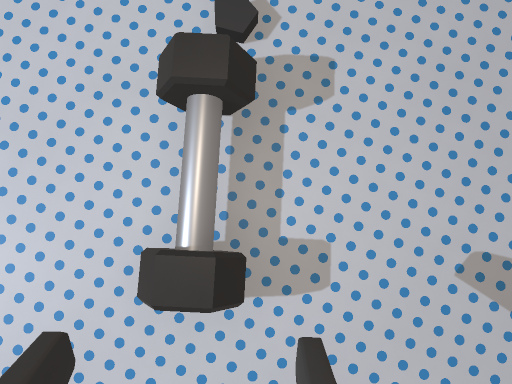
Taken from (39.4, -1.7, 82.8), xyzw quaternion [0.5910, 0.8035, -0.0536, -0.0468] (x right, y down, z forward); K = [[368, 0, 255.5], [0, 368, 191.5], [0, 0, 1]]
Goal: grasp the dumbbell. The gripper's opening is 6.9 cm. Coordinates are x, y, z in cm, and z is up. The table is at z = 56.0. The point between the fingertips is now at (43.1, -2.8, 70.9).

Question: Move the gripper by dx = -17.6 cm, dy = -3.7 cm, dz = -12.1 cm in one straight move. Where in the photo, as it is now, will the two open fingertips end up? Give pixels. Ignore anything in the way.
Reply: (197, 31) and (295, 34)

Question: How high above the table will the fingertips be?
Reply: 2.8 cm

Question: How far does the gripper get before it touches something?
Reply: About 16.2 cm

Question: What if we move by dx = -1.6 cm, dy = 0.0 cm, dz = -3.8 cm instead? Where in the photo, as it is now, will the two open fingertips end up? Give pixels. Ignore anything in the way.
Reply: (130, 284) and (296, 287)
